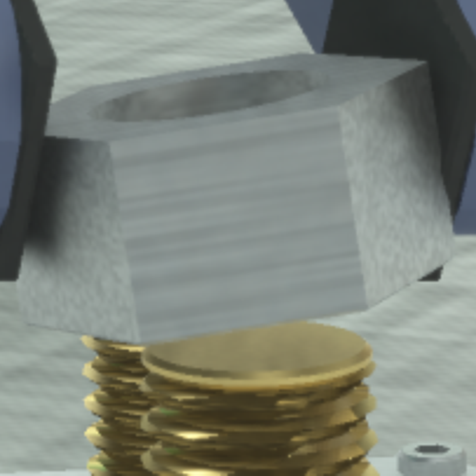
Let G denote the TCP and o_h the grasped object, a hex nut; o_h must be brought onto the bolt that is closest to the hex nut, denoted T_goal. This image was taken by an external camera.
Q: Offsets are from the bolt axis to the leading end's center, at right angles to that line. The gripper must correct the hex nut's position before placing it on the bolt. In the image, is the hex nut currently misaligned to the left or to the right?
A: To the left
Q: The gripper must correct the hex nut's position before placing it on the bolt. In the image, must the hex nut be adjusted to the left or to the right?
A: To the right
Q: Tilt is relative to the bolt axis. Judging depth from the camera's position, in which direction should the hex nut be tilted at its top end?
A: Toward the camera's position
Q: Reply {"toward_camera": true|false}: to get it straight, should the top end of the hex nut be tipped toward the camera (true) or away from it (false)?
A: {"toward_camera": true}
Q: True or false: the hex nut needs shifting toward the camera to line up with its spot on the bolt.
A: True
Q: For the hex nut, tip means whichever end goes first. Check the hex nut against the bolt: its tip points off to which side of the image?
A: Right
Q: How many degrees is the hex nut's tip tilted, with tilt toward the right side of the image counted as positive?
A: 7°
